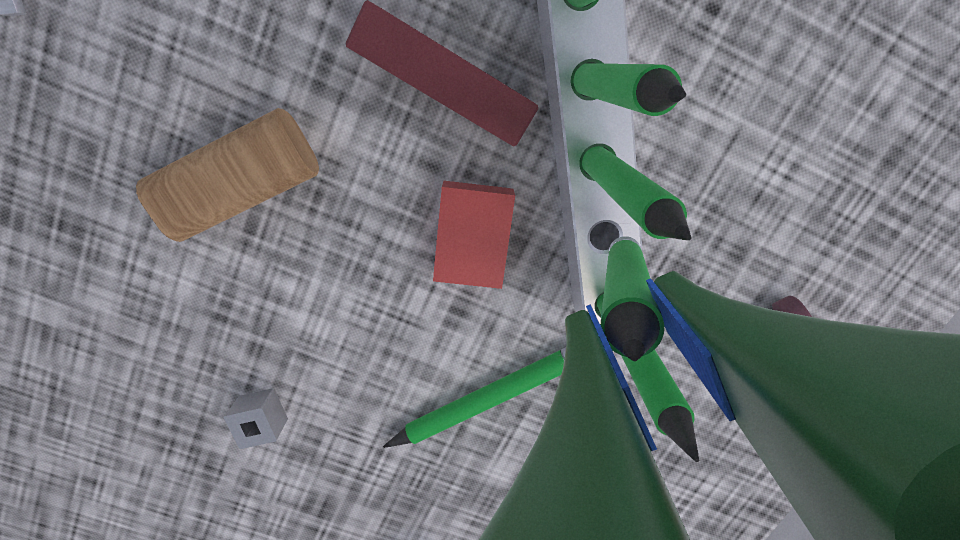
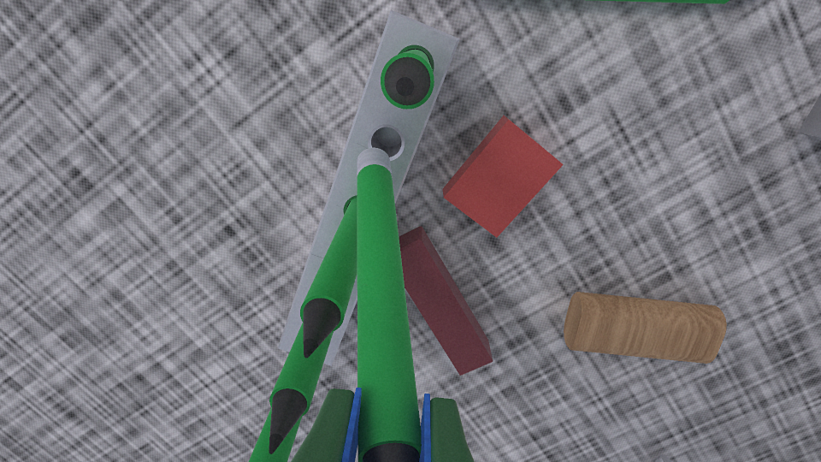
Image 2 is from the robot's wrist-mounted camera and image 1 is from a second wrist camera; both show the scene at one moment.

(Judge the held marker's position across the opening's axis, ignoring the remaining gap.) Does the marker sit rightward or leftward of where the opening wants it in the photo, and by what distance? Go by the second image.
Leftward, 2.8 mm
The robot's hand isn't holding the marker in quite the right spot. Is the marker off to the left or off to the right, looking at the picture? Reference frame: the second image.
It's off to the left.
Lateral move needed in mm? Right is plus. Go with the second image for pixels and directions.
2.8 mm
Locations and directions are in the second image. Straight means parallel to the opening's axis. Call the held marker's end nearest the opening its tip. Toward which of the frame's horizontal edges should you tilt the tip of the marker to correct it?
Toward the bottom edge
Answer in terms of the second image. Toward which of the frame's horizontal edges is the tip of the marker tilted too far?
Toward the top edge
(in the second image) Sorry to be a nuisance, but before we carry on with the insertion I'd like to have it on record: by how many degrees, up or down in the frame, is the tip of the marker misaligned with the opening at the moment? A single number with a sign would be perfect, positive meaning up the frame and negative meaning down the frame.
+16.3°
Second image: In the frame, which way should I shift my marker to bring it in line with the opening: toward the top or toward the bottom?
top
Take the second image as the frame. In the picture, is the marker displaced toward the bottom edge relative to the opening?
Yes
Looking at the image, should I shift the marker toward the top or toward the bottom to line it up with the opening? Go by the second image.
Shift it toward the top of the image.
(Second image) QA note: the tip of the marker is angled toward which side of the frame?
Left
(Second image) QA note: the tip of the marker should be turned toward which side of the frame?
Right
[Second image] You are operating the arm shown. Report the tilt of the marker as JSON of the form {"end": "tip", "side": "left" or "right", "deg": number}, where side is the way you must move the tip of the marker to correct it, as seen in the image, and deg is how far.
{"end": "tip", "side": "right", "deg": 6.7}
